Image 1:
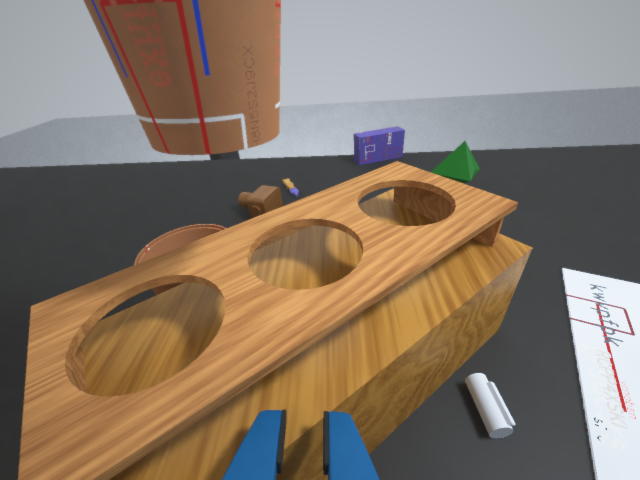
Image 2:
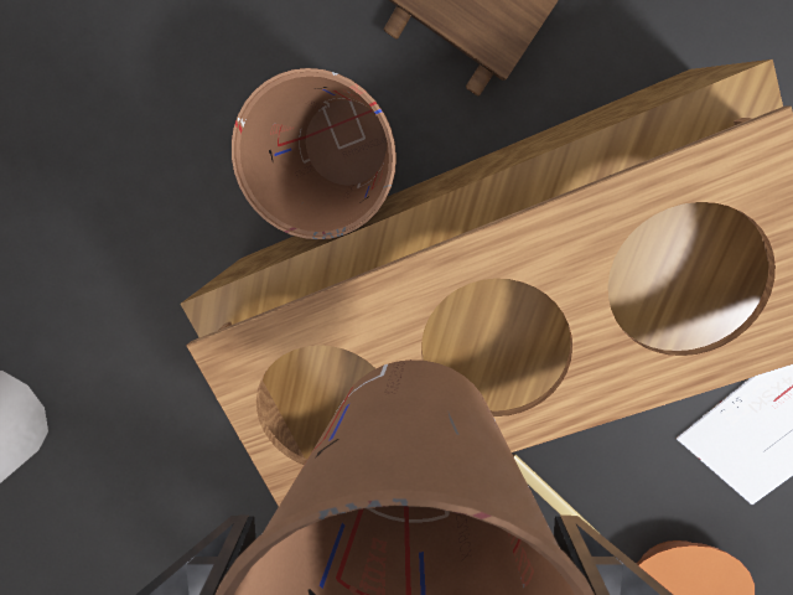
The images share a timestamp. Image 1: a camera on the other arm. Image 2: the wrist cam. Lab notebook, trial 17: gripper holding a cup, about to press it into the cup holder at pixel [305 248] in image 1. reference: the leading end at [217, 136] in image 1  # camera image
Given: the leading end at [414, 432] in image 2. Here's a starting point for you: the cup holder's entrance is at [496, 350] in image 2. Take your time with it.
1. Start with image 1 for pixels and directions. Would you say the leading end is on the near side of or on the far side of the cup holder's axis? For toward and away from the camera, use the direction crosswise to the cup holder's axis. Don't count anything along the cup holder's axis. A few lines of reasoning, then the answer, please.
Image 1: leading end at [217, 136], cup holder at [305, 248]
Image 2: leading end at [414, 432], cup holder at [496, 350]
Let g be the gap along the axis, d the offset away from image 1's camera, and s the offset to the right in image 1
s ≈ -24.7 mm
In image 1 it looks 40.9 mm out along the axis: 0.8 g + 0.59 d + 0.07 s = 40.9
In image 2 it looks 17.9 mm out along the axis: 0.4 g - 0.89 d + 0.19 s = 17.9
Solving: g = 54.1 mm, d = -1.1 mm
=> Near side
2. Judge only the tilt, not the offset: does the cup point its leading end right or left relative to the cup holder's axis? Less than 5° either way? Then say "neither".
neither
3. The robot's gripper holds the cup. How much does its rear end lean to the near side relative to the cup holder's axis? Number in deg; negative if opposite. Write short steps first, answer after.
If it were straight, the cup would be seen about 75° from end-on
It's seen about 77° from end-on
Its rear end leans 77 - 75 = 2° to the far side, so its leading end points to the near side
=> -2
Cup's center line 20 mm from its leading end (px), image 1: [203, 67]
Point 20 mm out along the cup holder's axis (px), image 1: [300, 210]
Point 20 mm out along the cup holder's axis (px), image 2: [500, 375]
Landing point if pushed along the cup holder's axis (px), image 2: [424, 350]
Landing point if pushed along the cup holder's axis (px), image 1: [250, 260]
